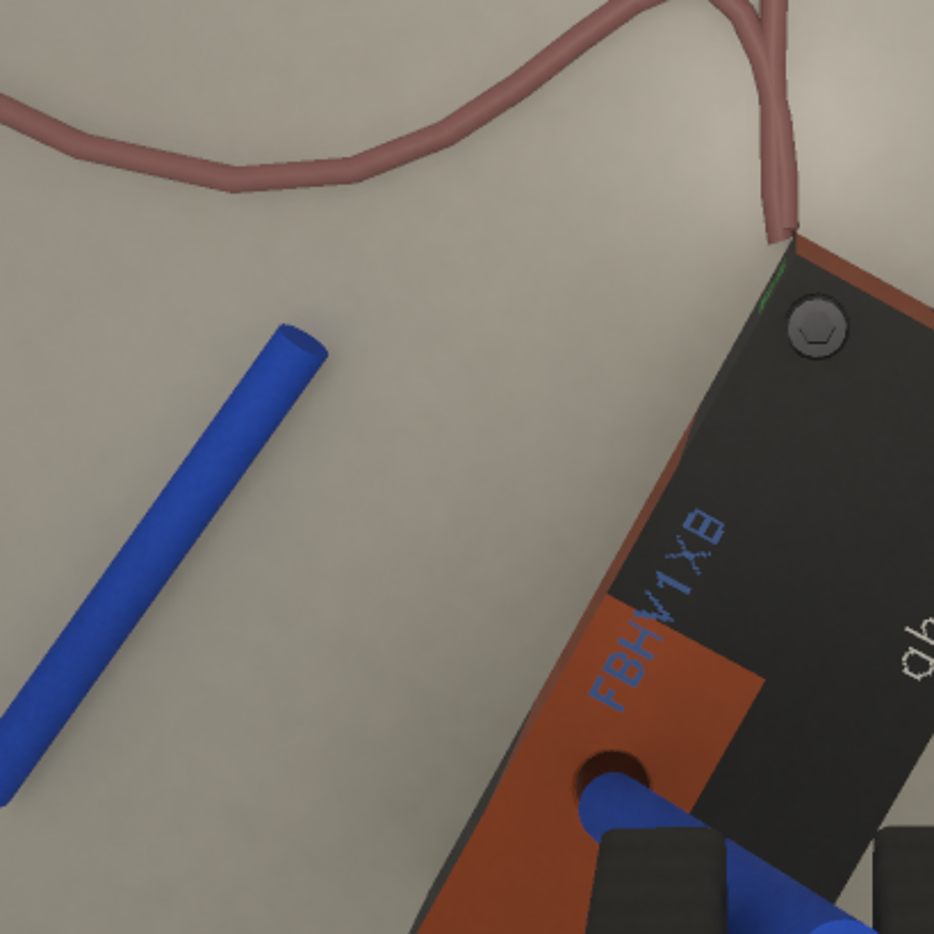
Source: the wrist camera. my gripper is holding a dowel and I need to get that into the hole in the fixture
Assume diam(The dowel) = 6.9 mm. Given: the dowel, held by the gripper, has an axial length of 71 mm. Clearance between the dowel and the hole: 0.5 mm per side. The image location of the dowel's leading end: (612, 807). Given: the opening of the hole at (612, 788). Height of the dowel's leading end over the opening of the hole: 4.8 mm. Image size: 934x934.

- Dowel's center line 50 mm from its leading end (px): (745, 909)
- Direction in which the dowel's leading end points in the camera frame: [-0.31, 0.19, 0.93]
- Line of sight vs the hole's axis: 25.0 degrees
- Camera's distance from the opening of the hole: 17.1 cm
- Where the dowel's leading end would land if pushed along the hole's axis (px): (617, 787)
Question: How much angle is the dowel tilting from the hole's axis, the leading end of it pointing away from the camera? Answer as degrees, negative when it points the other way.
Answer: 20.5
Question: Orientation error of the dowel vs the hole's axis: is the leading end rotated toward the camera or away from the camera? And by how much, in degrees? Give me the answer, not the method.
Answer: Away, 20.5 degrees
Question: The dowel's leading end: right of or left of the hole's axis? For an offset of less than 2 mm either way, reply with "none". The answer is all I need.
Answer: none
